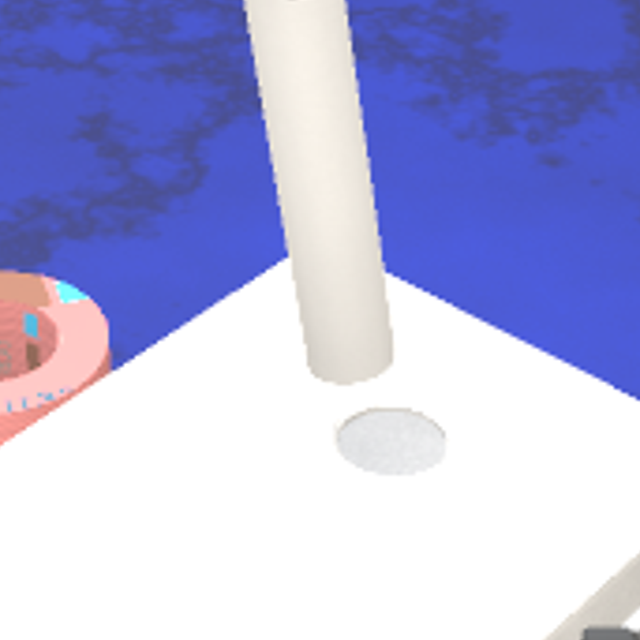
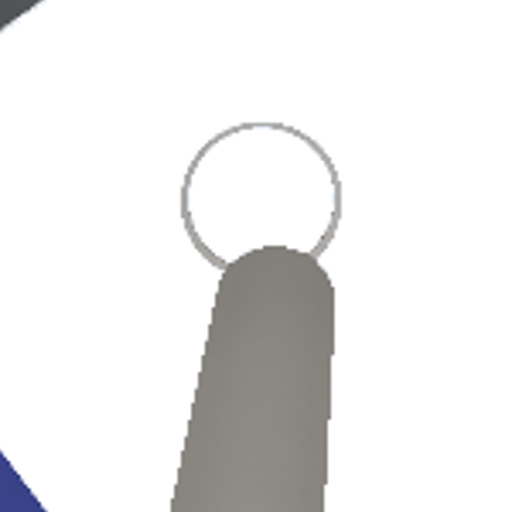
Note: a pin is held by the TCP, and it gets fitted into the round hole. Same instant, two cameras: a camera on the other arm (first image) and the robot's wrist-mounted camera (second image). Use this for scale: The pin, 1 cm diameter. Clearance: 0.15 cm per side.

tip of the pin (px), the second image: [275, 302]
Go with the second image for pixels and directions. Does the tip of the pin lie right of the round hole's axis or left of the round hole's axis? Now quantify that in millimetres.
1 mm right
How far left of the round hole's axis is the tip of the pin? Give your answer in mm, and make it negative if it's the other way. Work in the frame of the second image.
-1
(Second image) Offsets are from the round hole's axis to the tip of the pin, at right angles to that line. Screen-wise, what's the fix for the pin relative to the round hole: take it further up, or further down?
Take it further up on the screen.
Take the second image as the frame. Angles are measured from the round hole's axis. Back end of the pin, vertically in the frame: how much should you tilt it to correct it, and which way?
8°, up
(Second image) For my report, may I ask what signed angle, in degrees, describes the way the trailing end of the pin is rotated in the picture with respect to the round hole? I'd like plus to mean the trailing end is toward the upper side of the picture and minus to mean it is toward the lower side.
-8°
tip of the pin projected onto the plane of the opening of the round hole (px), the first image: [347, 447]
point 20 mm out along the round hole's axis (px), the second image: [267, 252]
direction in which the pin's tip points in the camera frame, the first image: [0.18, 0.81, 0.56]
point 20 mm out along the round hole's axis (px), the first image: [401, 298]
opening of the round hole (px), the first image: [392, 435]
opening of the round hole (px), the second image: [261, 202]
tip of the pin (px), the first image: [351, 358]
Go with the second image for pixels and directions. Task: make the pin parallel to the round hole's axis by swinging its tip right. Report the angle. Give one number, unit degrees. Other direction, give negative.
-5
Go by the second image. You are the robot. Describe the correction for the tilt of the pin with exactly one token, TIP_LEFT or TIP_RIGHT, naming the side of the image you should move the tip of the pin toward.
TIP_LEFT
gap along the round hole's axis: 13 mm
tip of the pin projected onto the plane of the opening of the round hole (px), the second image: [270, 265]
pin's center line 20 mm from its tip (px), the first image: [327, 208]
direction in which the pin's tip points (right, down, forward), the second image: [0.07, -0.42, 0.90]
